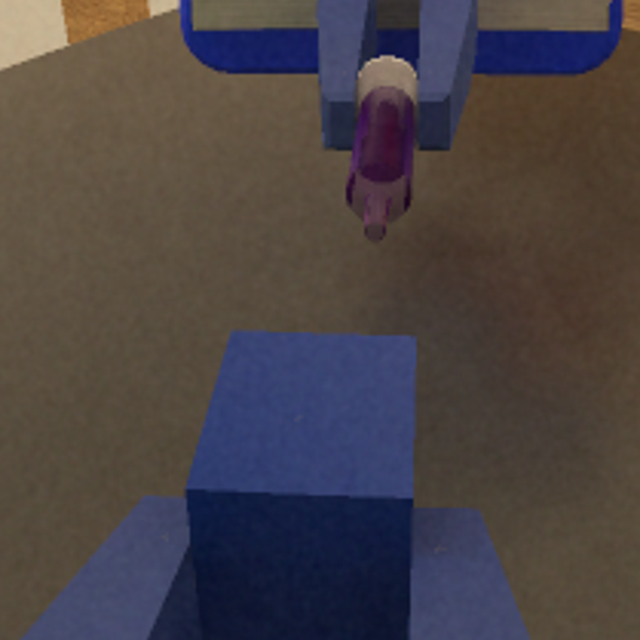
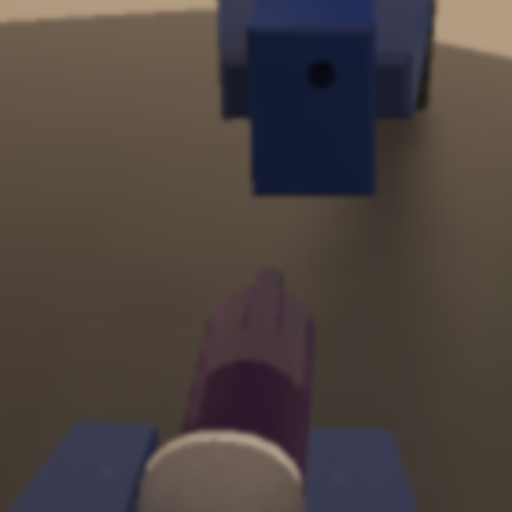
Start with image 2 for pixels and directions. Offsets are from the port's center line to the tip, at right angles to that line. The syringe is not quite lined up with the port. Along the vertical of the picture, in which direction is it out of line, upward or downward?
Downward
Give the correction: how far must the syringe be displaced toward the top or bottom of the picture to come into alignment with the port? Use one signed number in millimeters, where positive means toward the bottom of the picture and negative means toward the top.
-10 mm
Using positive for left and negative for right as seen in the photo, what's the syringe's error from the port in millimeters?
+5 mm
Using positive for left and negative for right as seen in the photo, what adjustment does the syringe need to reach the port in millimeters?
-5 mm
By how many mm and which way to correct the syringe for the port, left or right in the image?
5 mm right
